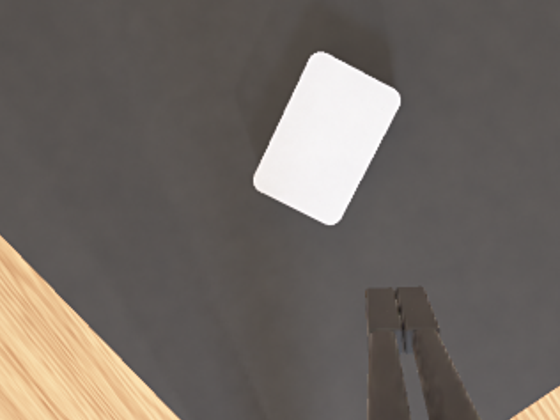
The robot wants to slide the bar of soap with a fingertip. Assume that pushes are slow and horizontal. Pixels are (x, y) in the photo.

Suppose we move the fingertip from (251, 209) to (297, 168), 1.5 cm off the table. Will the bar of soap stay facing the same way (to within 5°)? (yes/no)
yes
